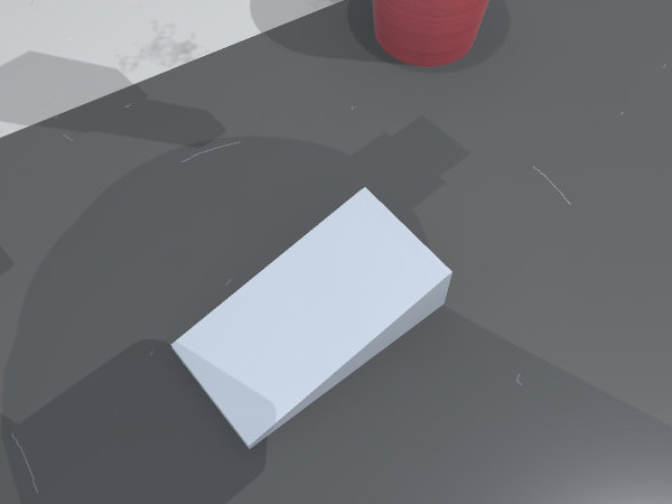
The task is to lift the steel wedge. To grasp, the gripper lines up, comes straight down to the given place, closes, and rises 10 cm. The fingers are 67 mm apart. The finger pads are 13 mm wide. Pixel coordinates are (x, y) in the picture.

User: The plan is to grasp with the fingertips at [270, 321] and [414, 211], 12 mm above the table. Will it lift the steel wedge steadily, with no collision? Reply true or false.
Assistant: false
